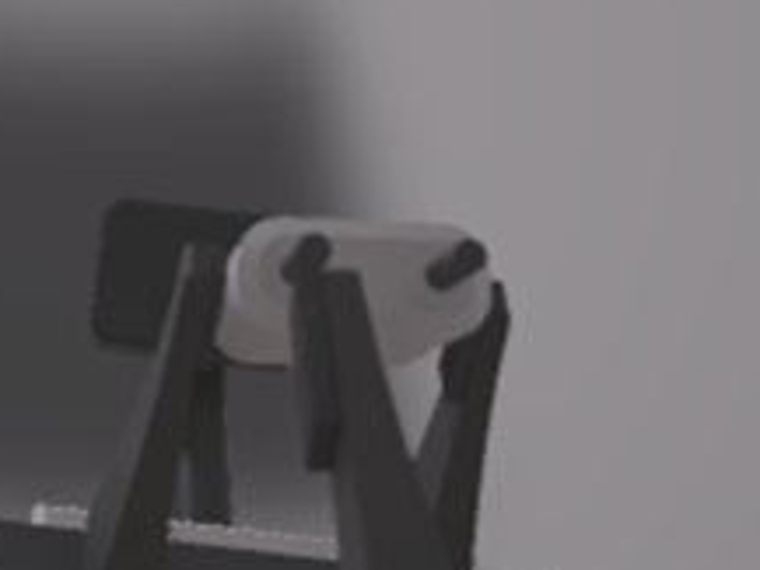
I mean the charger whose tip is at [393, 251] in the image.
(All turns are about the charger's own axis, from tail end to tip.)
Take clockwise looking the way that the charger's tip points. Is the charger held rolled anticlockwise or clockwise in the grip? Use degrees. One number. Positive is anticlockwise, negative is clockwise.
-4.8

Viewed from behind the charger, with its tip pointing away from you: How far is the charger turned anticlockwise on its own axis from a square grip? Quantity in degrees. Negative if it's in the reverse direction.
-4.8

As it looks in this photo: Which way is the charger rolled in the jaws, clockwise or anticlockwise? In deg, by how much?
4.8 degrees anticlockwise

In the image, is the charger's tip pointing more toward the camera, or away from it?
toward
